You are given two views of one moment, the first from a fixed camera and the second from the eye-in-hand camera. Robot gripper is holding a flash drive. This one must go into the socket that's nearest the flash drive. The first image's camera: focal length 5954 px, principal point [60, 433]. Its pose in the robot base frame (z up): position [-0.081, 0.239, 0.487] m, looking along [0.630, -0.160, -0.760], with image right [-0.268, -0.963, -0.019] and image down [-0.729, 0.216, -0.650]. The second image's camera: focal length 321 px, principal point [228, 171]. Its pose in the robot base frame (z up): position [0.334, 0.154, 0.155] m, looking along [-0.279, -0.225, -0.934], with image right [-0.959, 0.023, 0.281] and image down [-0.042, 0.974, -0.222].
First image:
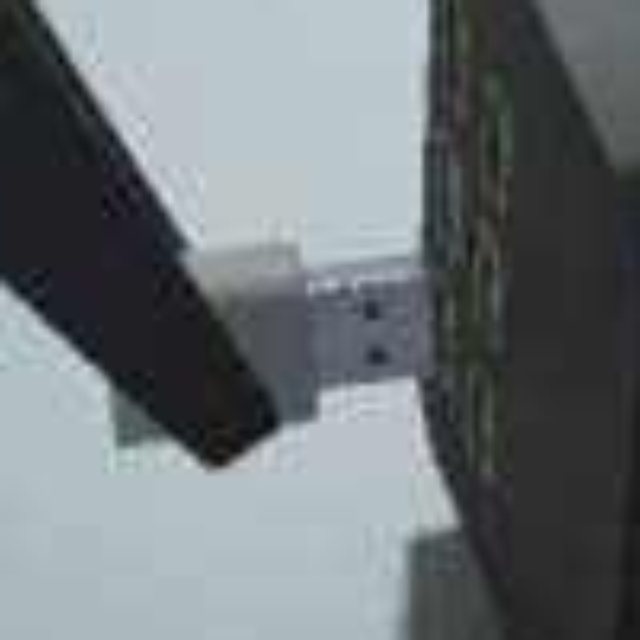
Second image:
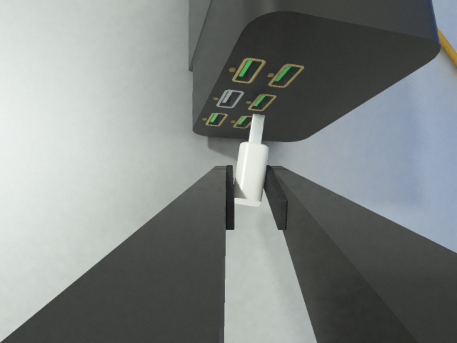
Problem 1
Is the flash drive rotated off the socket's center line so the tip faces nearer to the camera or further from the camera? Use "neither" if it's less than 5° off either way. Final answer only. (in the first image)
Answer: Nearer
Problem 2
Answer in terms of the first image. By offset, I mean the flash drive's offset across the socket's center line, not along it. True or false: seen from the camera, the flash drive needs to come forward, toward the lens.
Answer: True
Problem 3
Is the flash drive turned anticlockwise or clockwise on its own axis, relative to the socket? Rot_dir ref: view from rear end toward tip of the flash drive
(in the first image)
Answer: Anticlockwise
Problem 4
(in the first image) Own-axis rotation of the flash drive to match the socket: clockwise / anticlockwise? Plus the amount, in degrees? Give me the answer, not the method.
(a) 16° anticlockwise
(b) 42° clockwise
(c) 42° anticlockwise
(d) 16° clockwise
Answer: d
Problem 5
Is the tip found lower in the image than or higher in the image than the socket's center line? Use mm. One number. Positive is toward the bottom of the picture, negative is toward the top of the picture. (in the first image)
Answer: 1.3
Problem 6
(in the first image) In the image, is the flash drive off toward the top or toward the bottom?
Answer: Bottom
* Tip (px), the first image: [428, 313]
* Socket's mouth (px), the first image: [489, 286]
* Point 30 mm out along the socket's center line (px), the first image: [197, 351]
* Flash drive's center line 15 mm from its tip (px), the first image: [278, 334]
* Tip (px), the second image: [257, 120]
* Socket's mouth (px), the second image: [261, 102]
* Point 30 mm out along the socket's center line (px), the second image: [265, 179]
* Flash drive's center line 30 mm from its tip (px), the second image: [246, 196]
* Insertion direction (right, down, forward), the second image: [-0.02, -0.97, 0.22]
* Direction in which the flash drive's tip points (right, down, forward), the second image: [0.15, -0.97, 0.21]
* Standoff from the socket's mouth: 5.9 mm
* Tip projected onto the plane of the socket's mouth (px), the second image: [256, 105]
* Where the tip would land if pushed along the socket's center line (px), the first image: [485, 300]
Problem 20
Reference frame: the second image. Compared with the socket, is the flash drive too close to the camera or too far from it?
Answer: Too far
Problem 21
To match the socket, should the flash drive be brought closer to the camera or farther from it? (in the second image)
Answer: Closer
